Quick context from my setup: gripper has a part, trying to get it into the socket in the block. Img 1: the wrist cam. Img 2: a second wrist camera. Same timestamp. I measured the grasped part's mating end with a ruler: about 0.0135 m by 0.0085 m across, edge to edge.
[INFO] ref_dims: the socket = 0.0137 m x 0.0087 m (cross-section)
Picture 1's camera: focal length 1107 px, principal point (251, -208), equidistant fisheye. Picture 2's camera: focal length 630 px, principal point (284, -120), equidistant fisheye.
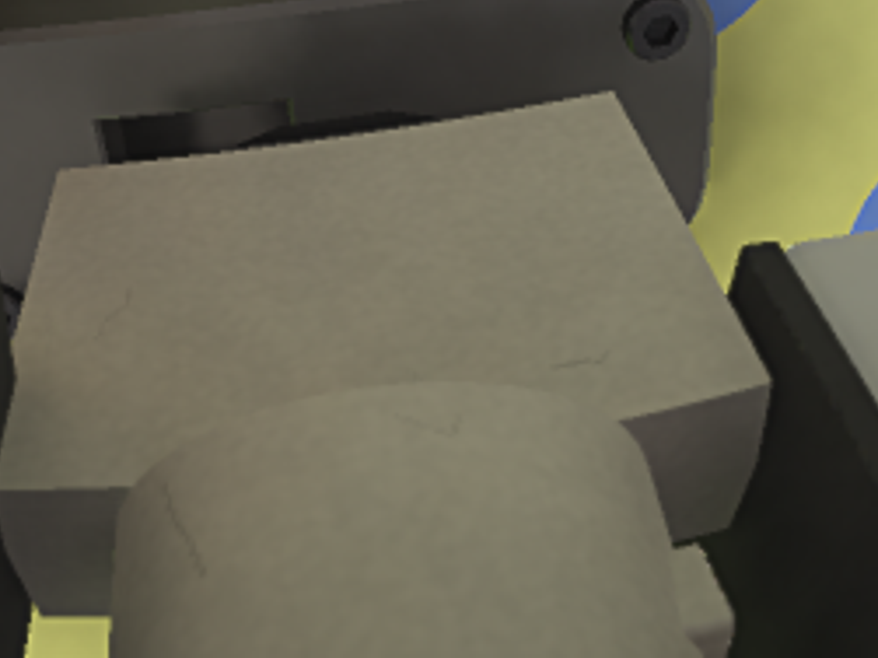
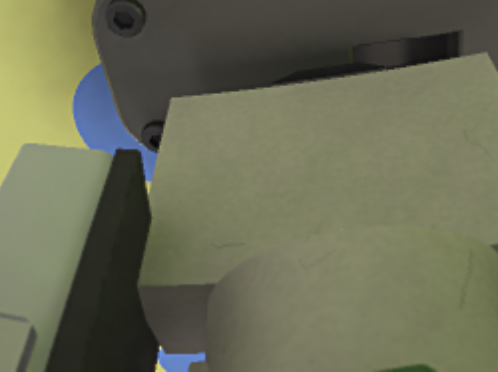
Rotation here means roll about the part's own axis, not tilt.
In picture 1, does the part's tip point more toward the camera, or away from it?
away
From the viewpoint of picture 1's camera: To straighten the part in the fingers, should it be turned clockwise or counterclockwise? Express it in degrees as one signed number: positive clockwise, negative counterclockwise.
+9
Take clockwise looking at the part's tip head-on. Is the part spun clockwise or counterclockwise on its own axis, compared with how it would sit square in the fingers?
clockwise
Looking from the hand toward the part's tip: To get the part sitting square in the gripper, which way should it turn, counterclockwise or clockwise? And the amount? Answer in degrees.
clockwise, 9°
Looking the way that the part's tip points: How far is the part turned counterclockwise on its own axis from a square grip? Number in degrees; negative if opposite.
+9
